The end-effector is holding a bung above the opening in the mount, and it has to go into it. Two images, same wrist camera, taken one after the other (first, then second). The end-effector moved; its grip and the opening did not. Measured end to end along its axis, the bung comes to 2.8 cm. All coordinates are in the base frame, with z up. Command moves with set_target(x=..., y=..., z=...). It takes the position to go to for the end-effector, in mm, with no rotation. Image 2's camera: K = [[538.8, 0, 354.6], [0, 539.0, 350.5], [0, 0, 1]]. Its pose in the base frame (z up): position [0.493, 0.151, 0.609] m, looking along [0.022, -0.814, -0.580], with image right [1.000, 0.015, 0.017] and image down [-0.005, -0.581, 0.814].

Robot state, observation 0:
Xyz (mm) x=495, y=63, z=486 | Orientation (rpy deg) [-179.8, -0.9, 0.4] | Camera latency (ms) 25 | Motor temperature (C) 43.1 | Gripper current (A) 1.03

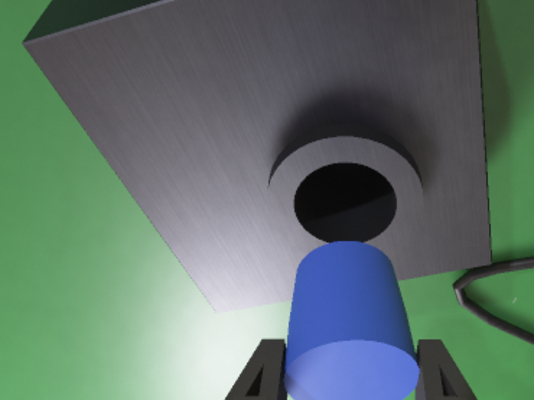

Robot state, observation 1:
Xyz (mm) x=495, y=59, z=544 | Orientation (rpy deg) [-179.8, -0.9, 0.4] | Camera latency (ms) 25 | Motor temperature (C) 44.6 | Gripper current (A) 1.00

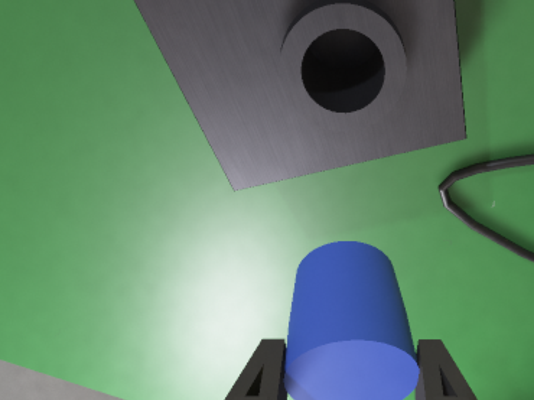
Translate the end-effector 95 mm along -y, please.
set_target(x=495, y=-36, z=544)
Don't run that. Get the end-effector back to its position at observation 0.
set_target(x=495, y=63, z=486)
